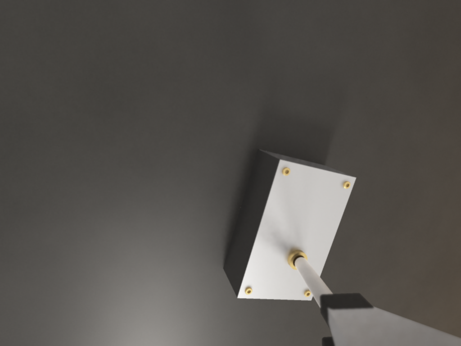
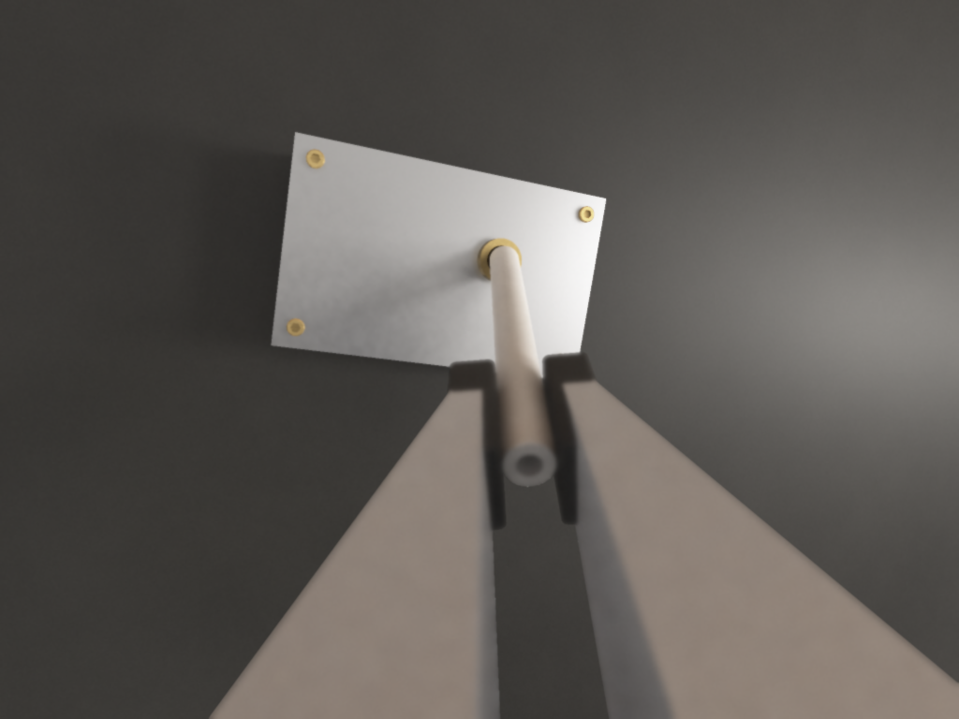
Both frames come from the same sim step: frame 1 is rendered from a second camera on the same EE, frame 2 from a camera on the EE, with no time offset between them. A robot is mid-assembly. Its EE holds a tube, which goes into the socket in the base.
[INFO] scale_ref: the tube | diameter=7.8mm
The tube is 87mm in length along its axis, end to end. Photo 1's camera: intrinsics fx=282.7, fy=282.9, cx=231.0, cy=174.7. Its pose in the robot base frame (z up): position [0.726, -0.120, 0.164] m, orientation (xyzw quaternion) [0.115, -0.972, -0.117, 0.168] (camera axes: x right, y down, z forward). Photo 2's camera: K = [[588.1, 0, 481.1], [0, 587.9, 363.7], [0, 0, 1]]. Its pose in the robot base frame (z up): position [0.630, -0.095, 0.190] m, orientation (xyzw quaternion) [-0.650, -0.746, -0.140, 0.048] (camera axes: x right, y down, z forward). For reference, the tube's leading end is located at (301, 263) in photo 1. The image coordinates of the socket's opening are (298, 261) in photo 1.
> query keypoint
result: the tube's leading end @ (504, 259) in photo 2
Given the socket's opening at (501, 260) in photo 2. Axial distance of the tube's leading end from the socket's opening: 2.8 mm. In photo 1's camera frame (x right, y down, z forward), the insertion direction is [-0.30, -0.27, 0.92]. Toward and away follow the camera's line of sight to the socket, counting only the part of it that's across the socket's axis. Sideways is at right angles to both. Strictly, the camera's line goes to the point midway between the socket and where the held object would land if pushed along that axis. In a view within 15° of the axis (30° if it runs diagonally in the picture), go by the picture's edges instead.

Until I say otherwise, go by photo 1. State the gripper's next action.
Tilt the tube's tail end 4° to the right and 24° away from the viewer, pivoting on its leading end. Then guide it straight in.
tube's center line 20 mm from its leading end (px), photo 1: (309, 276)
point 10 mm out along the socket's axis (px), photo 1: (307, 270)
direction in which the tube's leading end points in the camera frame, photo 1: [0.03, -0.01, 1.00]
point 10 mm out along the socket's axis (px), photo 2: (512, 259)
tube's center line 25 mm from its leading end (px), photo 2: (508, 295)
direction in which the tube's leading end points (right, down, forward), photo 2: [-0.01, -0.48, 0.88]
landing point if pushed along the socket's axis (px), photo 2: (501, 260)
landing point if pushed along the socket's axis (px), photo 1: (298, 261)
